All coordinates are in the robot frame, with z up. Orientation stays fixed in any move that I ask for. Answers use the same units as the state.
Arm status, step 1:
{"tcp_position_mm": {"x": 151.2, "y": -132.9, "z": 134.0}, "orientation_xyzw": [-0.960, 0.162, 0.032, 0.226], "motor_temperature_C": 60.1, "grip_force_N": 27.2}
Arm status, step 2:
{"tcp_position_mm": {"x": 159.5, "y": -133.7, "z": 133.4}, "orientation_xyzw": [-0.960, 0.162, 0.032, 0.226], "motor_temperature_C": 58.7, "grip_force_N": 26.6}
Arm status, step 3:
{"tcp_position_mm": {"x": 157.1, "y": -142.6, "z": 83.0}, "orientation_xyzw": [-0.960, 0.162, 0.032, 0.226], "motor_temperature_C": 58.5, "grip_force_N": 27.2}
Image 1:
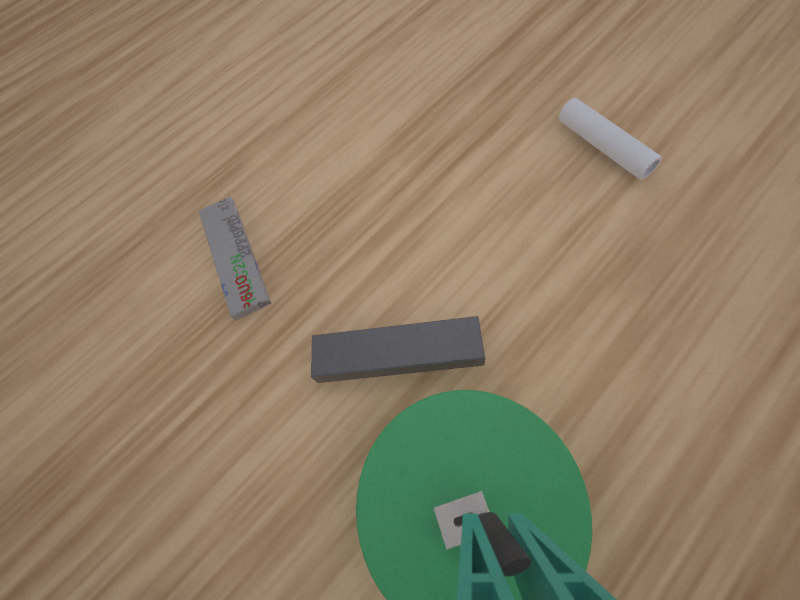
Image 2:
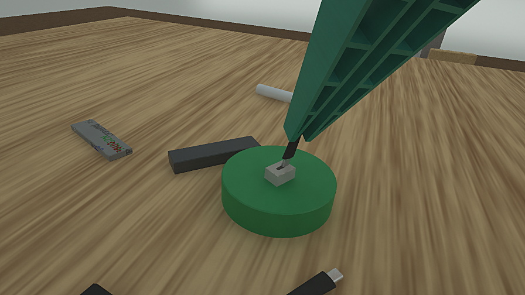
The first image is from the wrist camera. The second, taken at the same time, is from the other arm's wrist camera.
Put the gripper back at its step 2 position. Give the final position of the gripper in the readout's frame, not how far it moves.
{"x": 159.5, "y": -133.7, "z": 133.4}
